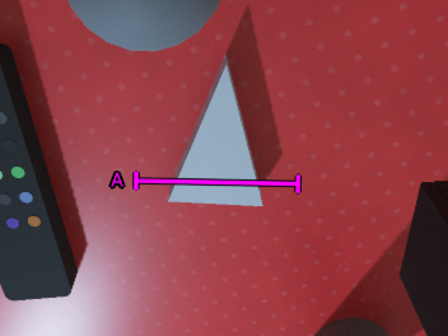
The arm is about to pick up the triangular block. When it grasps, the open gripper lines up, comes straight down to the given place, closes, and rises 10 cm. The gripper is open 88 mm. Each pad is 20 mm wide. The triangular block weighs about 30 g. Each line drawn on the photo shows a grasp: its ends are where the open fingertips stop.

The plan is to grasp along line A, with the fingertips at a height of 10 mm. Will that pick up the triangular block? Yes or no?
Yes
